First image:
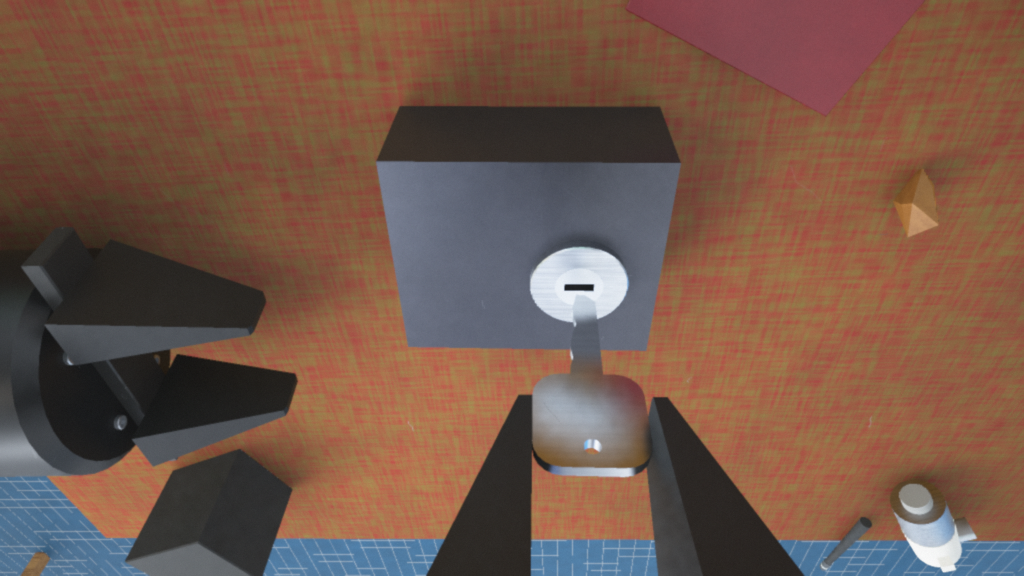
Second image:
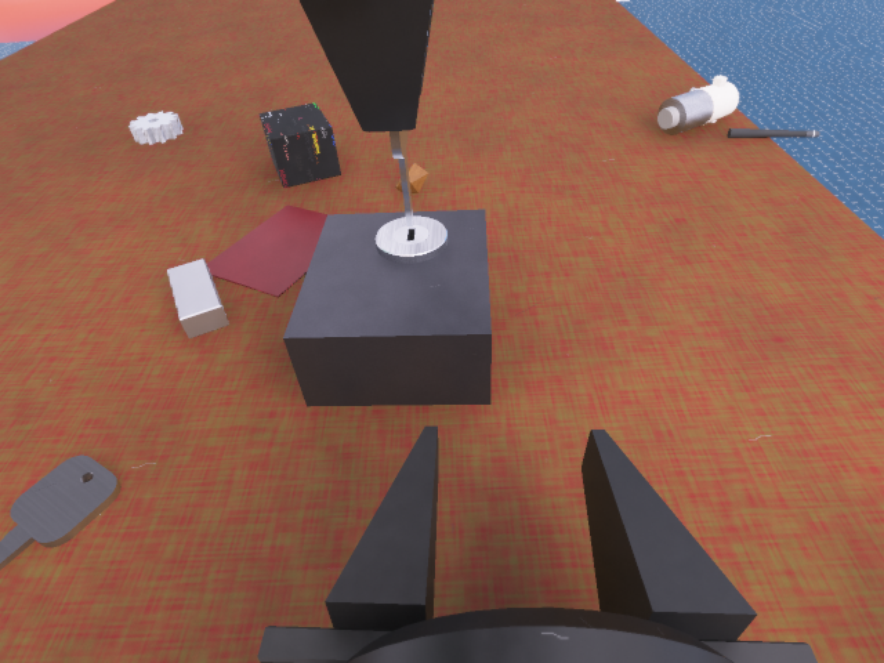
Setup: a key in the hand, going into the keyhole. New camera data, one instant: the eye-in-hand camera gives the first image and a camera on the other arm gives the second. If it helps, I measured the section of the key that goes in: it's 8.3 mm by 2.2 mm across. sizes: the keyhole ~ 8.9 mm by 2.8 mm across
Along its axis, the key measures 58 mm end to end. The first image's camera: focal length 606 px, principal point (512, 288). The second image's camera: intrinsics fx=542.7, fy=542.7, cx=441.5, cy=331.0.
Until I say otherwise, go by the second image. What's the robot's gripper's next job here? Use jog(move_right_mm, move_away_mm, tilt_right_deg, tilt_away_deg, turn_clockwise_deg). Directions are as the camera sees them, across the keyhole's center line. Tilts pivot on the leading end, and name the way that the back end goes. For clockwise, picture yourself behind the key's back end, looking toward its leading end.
jog(0.0, 0.0, 0, 0, 0)
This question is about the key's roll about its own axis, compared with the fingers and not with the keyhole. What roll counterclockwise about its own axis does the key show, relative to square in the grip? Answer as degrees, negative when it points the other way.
0
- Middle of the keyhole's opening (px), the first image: (579, 287)
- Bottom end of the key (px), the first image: (579, 297)
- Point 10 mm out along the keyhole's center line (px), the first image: (580, 309)
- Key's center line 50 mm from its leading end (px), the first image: (591, 440)
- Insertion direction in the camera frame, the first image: [0.03, -0.64, 0.77]
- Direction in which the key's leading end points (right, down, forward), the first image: [0.03, -0.64, 0.77]
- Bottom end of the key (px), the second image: (410, 224)
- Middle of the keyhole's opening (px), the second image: (411, 234)
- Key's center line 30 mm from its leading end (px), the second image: (402, 151)
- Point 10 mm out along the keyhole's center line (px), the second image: (408, 212)
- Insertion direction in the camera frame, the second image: [0.06, 0.74, 0.67]
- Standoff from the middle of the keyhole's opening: 4.6 mm
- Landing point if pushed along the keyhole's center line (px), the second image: (411, 234)
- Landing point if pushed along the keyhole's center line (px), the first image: (579, 287)
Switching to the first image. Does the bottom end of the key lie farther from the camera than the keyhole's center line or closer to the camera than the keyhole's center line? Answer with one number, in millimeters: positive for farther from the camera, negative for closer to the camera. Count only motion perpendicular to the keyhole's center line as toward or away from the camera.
0.0
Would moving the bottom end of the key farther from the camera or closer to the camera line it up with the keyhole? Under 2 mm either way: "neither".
neither
